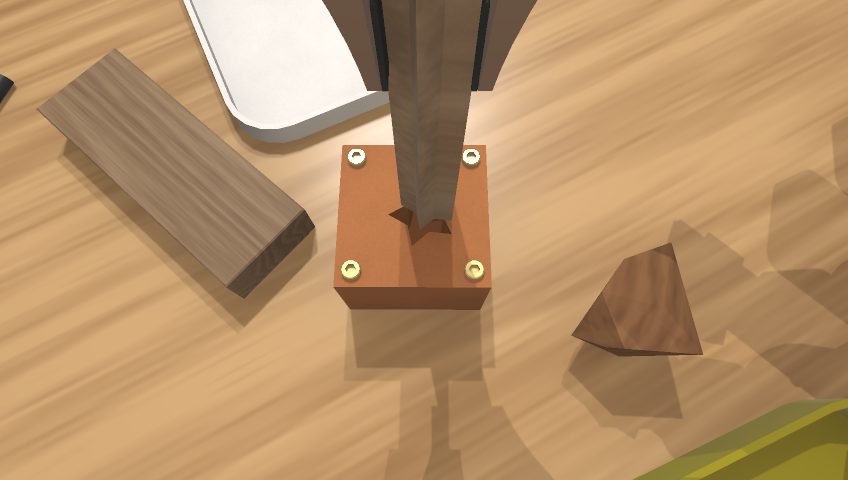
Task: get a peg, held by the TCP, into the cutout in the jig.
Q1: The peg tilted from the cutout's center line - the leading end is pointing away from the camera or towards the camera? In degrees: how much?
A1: 0 deg

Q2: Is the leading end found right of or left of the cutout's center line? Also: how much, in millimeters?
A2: 2.0 mm right

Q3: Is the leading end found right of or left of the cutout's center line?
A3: Right

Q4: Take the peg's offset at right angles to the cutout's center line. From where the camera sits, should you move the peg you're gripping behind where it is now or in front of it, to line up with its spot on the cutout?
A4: In front

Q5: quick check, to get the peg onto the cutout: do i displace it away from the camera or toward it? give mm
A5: toward the camera, 2.9 mm

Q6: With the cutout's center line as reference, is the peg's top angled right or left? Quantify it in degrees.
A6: 0 deg

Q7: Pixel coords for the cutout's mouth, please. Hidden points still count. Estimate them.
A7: (423, 214)

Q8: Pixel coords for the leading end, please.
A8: (429, 205)

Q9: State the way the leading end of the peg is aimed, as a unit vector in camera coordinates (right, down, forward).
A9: [-0.01, 0.32, 0.95]

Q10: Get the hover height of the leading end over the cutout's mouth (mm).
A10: 1.3

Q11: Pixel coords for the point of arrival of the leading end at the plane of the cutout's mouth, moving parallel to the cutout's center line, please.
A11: (429, 206)

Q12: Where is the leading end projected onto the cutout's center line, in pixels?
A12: (423, 213)

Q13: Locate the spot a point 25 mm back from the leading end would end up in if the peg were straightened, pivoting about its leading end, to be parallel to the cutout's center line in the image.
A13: (429, 171)
